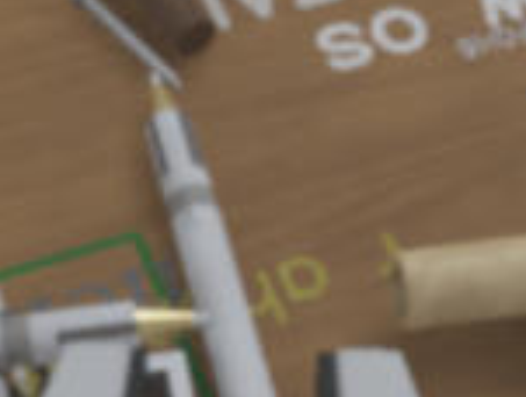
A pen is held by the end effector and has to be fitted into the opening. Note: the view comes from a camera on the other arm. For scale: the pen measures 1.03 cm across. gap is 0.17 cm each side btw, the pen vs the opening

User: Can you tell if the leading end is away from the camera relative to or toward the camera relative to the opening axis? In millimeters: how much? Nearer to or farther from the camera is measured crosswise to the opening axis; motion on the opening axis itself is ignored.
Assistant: Unclear from this view: probably between 3.0 mm toward and 11.0 mm away. I'd look again from closer, or from another side.
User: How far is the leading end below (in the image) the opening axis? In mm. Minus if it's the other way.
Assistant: 0.3
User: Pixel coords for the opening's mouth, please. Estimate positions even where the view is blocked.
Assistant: (398, 291)
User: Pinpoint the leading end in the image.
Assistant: (211, 317)
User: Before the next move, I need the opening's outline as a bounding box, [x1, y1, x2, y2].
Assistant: [390, 258, 407, 324]
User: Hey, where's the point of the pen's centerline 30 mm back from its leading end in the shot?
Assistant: (64, 336)
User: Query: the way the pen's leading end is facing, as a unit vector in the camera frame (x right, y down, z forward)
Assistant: [0.99, -0.13, 0.10]
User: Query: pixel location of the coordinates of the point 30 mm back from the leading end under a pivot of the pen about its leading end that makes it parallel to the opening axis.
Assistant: (64, 336)
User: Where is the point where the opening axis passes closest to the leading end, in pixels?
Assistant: (211, 315)
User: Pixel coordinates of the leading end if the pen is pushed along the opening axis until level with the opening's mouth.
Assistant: (398, 292)
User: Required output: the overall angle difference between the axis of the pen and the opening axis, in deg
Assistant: 0°
